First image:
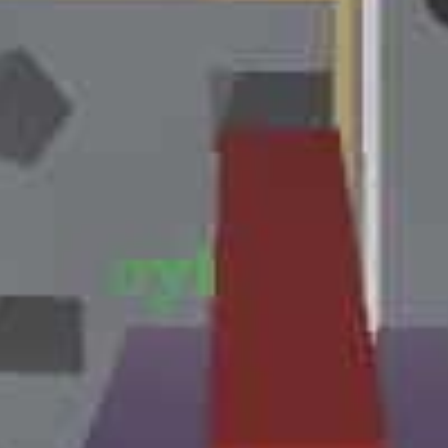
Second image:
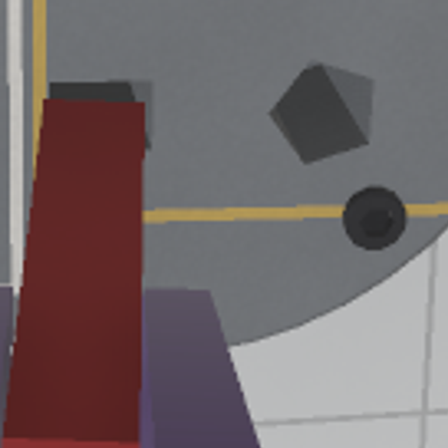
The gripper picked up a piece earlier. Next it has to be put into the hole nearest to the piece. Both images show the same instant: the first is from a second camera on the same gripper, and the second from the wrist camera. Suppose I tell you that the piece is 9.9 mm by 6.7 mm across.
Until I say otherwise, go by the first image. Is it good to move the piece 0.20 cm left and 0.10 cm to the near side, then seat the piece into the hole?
No. Swing the piece's tail end 5.4° left and 5.7° to the far side, pivoting on its tip. Then make that move, and guide it straight in.
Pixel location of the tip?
(279, 166)
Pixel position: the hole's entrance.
(271, 112)
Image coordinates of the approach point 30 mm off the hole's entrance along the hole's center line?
(228, 254)
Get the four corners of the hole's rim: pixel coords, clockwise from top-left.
(208, 70), (332, 72), (332, 154), (211, 151)
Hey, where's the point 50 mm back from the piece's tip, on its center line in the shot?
(293, 420)
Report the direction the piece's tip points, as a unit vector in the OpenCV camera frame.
[-0.02, -0.27, 0.96]
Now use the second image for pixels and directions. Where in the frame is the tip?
(93, 132)
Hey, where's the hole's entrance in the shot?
(101, 116)
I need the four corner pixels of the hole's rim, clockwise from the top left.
(49, 82), (153, 80), (151, 150), (49, 152)
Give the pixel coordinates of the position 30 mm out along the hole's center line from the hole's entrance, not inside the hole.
(132, 231)
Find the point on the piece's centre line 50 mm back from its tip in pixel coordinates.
(75, 401)
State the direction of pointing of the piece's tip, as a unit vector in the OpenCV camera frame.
[0.00, -0.52, 0.85]
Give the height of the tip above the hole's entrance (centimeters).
0.87 cm
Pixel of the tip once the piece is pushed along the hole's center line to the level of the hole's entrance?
(85, 102)
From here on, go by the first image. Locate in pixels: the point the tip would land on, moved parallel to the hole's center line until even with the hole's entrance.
(289, 129)
